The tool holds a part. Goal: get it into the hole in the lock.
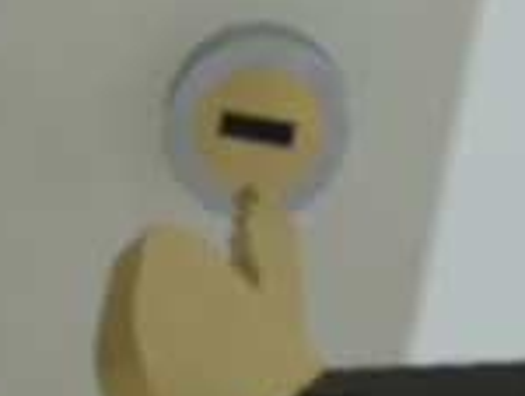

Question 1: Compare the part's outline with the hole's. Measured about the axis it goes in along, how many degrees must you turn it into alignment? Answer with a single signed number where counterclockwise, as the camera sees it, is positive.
+37 degrees
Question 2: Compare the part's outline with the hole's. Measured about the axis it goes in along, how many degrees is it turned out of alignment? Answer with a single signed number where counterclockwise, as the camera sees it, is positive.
-37 degrees
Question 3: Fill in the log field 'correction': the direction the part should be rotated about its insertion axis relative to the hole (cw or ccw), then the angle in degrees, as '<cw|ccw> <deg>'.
ccw 37
